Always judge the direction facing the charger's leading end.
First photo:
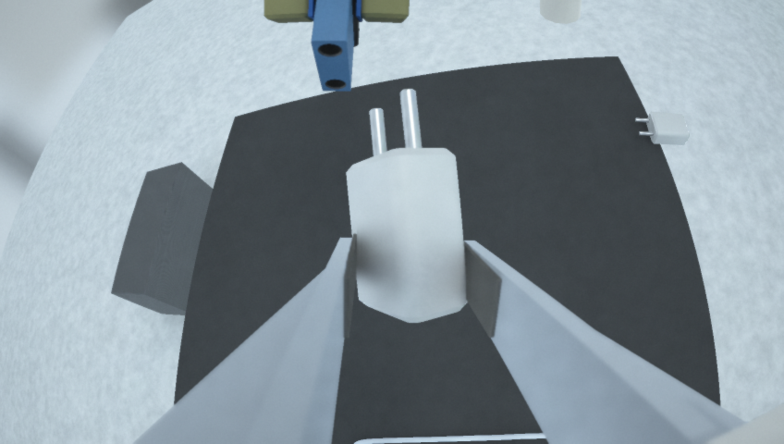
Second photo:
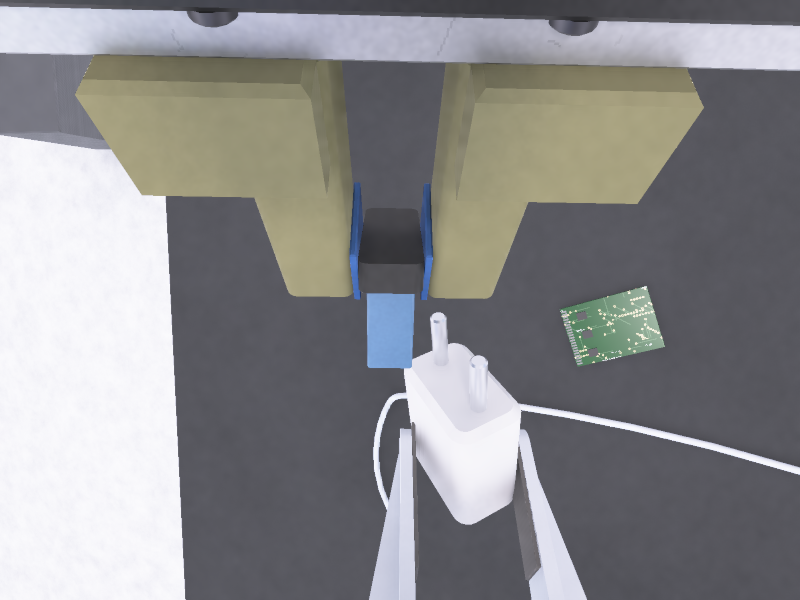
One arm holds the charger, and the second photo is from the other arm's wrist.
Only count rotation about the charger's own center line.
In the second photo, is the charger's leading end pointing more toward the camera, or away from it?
toward

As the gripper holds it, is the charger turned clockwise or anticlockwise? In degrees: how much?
26° anticlockwise
